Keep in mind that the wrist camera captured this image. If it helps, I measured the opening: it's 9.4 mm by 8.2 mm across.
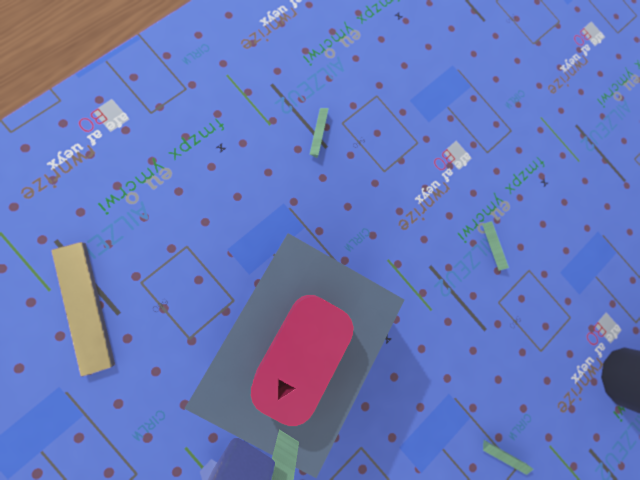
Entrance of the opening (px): (284, 389)
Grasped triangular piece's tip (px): (285, 441)
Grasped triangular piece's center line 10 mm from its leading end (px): (281, 462)
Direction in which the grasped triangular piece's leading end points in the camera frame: [0.00, 0.00, 1.00]
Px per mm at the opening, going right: 2.1
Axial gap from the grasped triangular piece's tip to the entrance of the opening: 49.3 mm
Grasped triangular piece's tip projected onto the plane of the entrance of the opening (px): (284, 389)
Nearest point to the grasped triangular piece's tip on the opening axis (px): (284, 440)
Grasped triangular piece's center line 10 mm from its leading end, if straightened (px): (285, 458)
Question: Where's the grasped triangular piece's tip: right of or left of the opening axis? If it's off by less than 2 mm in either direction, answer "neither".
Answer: neither
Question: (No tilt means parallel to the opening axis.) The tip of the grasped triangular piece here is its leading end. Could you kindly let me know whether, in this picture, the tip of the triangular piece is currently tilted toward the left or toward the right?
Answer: The tip is tilted toward the right.
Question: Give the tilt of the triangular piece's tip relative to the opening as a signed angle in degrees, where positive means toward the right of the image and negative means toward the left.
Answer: +8°
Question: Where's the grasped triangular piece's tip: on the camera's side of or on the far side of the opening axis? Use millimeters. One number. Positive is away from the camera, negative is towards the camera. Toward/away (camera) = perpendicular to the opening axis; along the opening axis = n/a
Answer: 0.2
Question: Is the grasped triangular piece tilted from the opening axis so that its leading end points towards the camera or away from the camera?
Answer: Towards
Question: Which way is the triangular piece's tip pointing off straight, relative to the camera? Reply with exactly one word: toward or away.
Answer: toward
